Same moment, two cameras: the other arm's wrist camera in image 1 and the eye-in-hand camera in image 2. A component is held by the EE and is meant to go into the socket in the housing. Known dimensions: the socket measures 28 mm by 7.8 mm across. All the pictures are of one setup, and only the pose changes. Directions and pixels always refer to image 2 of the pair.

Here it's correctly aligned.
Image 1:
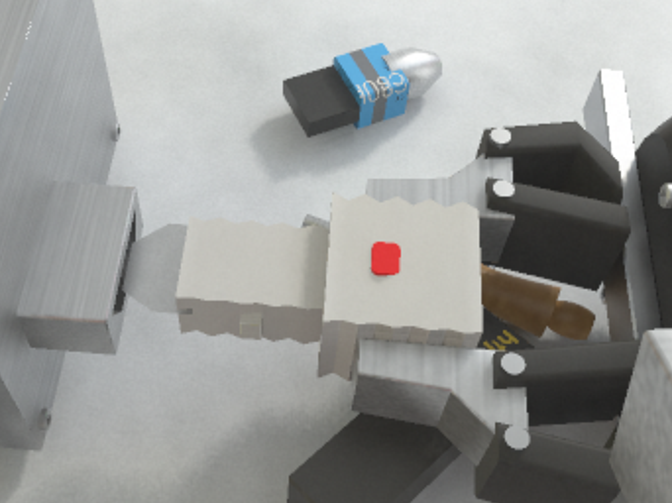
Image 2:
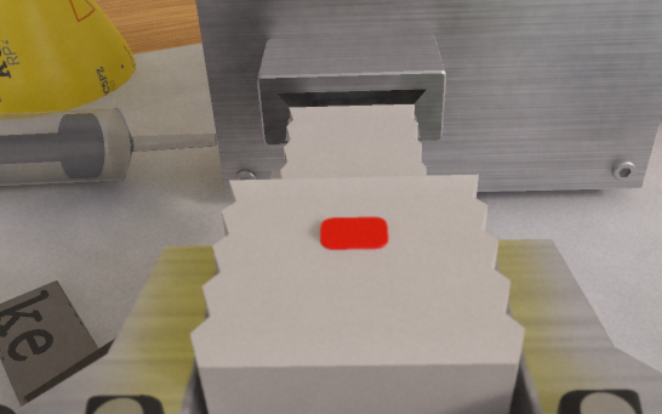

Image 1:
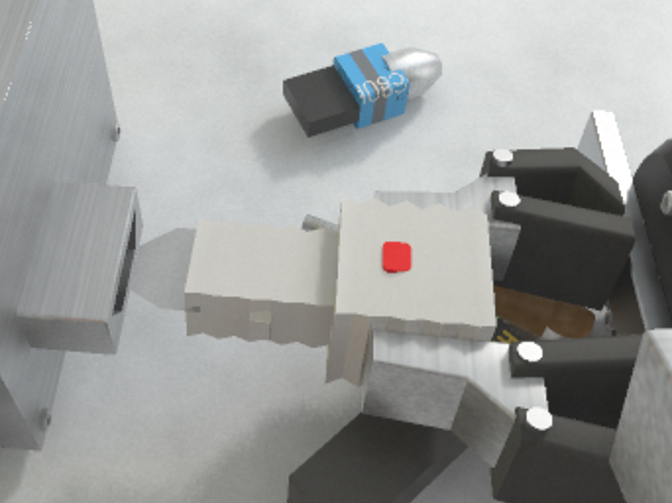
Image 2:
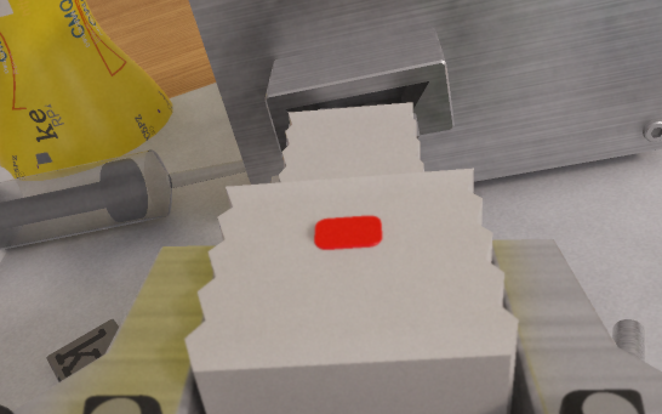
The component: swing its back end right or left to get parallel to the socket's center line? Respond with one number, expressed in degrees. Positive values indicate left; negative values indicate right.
0
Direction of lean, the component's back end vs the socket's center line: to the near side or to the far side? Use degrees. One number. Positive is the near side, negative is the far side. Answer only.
-1
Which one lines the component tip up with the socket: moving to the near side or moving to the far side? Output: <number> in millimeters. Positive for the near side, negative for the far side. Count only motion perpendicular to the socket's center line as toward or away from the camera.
-1
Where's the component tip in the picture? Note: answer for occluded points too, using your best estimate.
[352, 112]
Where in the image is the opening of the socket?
[360, 113]
